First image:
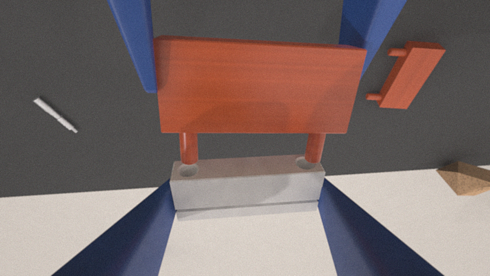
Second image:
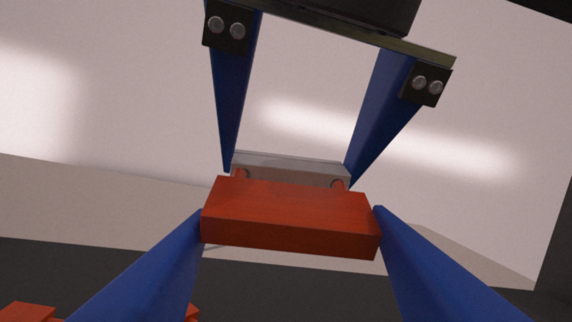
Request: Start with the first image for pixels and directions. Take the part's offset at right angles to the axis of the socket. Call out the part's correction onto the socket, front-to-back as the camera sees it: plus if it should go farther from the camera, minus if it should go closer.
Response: +2.7 mm
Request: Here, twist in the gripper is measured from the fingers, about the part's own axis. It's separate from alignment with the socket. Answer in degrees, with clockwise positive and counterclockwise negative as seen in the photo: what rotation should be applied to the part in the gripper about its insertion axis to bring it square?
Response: -9°
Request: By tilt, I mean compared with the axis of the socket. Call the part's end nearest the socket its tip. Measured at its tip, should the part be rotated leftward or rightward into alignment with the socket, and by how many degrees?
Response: Rightward, 3°
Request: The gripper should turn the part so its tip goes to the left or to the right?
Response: So the tip goes to the right.
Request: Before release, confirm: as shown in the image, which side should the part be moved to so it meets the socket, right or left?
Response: Left
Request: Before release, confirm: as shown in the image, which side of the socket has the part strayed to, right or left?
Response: Right
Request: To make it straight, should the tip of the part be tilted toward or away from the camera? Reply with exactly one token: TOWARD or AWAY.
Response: AWAY
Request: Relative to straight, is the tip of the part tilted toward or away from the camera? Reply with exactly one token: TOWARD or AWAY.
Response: TOWARD
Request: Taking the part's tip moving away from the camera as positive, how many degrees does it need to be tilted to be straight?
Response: 7°
